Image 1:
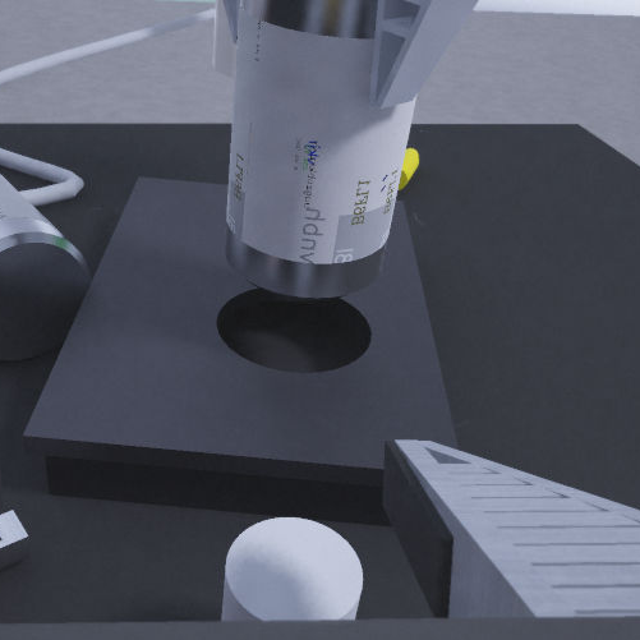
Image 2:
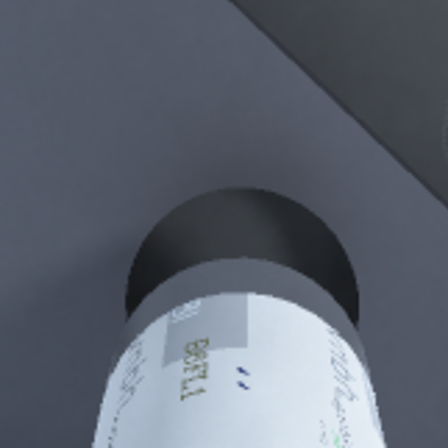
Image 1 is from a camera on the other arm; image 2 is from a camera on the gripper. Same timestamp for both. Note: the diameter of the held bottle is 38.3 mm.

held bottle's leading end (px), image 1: (302, 261)
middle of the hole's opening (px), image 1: (294, 325)
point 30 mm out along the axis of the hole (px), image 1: (306, 220)
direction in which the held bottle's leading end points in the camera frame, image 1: [-0.08, 0.80, 0.60]
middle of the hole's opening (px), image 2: (242, 305)
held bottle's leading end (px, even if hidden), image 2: (239, 378)
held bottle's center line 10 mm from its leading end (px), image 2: (239, 427)
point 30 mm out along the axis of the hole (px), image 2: (236, 431)
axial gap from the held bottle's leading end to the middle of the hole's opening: 19 mm
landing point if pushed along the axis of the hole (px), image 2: (242, 304)
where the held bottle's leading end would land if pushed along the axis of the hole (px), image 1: (294, 325)

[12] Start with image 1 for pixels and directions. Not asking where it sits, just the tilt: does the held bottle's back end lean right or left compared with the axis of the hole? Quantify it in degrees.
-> 0°

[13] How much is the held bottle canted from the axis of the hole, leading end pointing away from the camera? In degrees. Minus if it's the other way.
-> 2

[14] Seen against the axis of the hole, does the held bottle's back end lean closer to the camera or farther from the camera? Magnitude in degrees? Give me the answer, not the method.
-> 2° closer
